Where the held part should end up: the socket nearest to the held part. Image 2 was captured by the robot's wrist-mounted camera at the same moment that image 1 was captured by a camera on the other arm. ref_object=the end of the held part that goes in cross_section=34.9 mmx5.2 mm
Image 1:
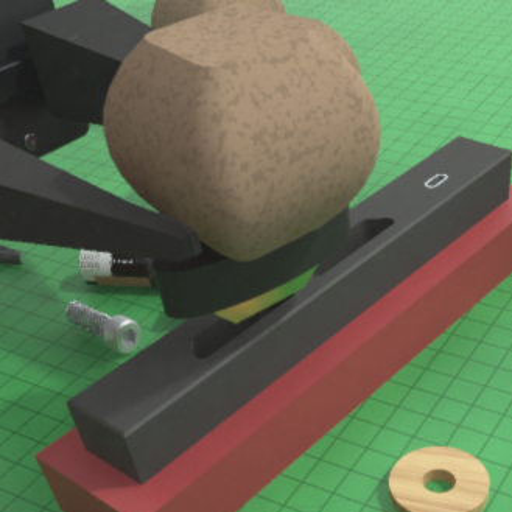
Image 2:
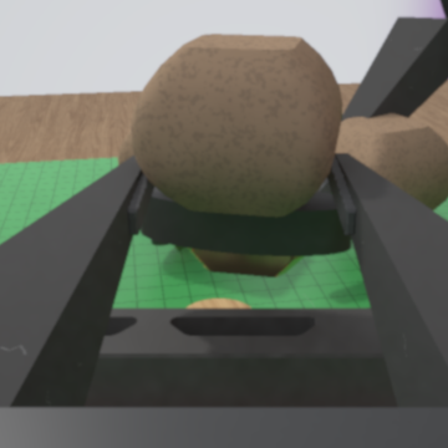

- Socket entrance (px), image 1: x=240, y=319
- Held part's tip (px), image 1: x=266, y=302
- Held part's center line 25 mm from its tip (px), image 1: x=253, y=212
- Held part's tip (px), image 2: x=243, y=272
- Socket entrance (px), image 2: x=243, y=326
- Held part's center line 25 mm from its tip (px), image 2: x=243, y=186
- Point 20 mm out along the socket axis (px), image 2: x=243, y=257
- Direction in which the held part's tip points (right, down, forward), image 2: [-0.01, 0.95, 0.31]
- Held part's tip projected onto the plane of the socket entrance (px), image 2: x=243, y=303
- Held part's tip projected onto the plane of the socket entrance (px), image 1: x=271, y=333

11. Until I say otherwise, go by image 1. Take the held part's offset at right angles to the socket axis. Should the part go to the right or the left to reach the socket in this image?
The left

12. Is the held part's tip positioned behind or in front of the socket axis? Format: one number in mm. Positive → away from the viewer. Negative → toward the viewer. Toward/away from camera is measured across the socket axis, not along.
-9

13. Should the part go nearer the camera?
No

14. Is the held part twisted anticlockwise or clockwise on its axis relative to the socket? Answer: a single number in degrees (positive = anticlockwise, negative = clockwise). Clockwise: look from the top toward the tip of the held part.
-10

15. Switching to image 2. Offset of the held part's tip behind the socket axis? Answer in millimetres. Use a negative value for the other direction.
12
